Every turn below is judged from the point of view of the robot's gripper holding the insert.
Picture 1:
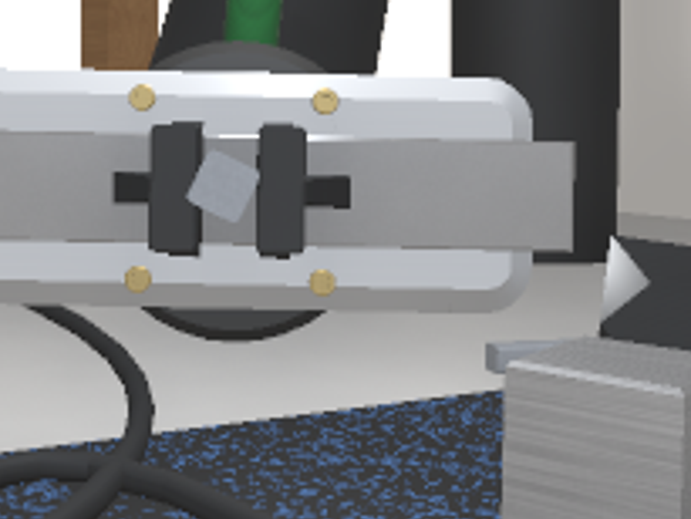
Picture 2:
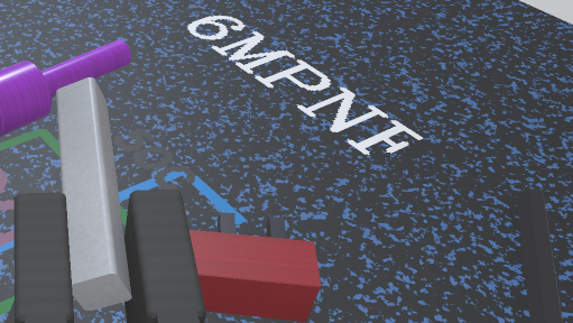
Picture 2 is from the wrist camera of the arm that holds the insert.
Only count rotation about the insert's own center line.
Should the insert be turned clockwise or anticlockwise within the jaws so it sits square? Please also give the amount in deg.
Clockwise, 24.4°

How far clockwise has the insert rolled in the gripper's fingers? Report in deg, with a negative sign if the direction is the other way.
-24.4

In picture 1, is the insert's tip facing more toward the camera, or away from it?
Toward
